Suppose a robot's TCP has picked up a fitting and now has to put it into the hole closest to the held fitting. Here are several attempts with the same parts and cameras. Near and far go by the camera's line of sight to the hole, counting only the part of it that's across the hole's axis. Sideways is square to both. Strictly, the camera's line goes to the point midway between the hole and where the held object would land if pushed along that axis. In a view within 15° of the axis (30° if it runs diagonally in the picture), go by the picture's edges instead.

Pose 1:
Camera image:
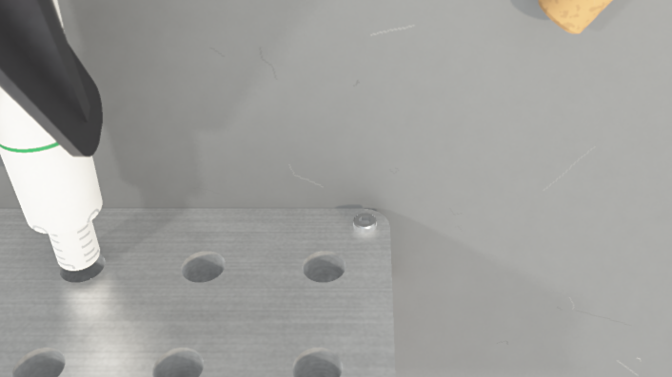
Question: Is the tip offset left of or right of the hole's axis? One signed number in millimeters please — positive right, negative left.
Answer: 0
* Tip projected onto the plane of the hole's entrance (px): (82, 266)

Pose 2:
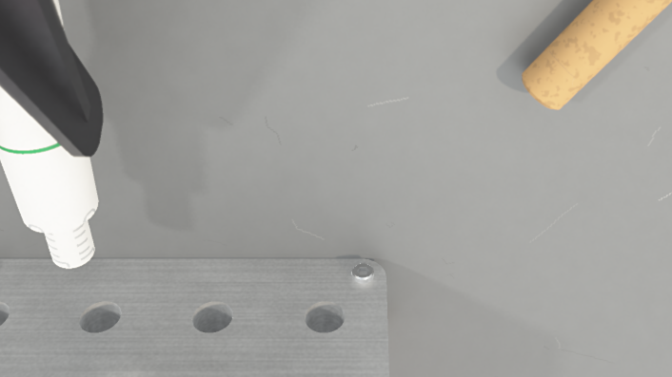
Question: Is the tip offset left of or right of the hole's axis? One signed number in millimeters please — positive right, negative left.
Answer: -1
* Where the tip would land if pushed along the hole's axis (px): (94, 320)

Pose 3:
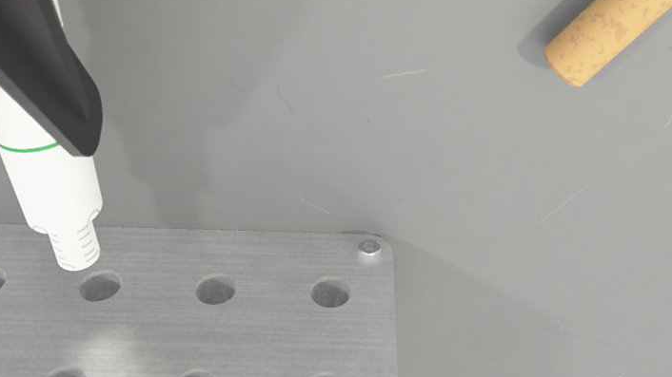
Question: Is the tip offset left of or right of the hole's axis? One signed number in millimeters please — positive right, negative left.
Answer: -2
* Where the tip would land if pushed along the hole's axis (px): (89, 294)
